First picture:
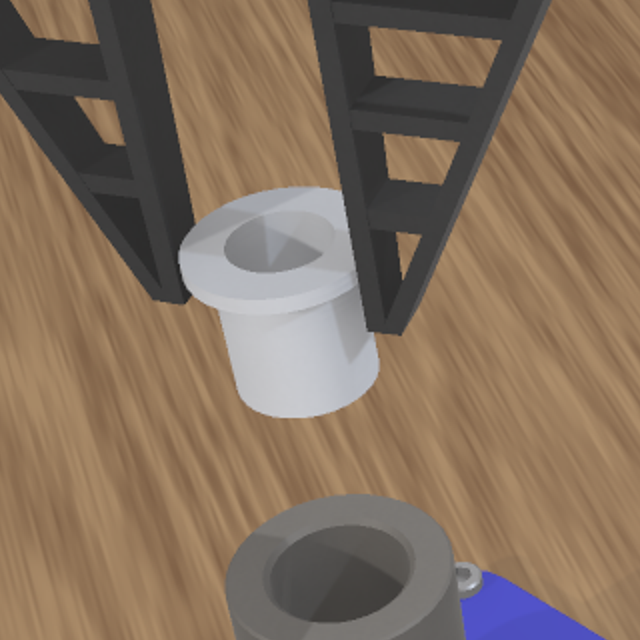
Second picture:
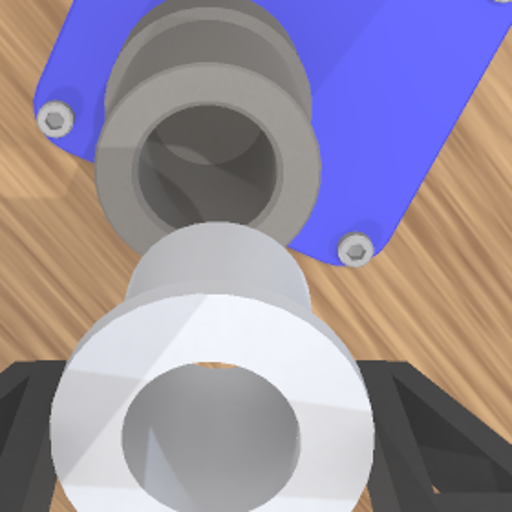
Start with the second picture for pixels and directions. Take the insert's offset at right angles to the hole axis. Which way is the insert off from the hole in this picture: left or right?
right
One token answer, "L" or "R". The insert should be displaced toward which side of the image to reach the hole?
L
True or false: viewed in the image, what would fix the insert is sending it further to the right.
False
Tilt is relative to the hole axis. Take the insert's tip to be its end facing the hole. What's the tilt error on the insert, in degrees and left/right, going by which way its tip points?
2° right
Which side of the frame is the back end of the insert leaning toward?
Left
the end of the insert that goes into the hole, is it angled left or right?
right
